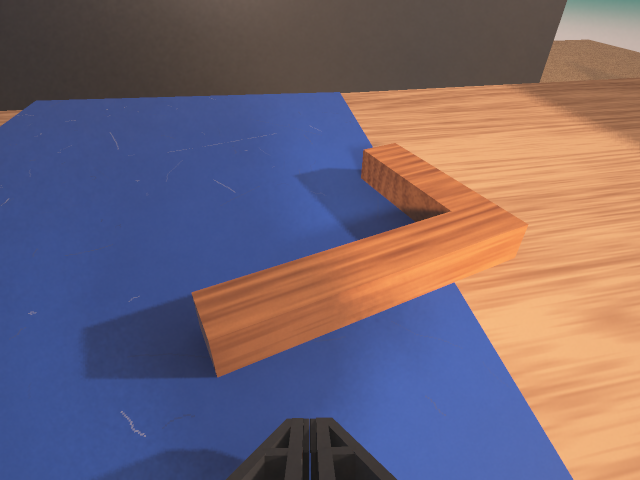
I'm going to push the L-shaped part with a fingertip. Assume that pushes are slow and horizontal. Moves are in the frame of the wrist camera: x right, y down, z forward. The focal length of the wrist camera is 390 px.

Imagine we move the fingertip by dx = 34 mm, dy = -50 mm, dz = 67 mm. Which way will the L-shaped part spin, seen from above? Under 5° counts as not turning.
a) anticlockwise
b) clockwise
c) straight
b
